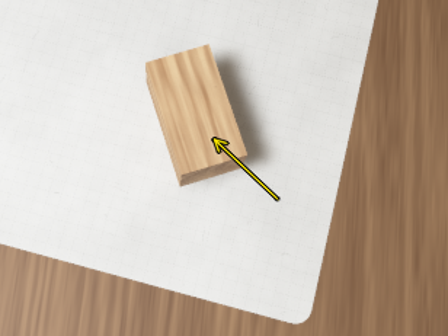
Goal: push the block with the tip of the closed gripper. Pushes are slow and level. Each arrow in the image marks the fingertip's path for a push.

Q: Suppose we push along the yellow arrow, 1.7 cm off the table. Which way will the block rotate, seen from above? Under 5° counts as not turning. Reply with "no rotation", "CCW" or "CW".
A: no rotation
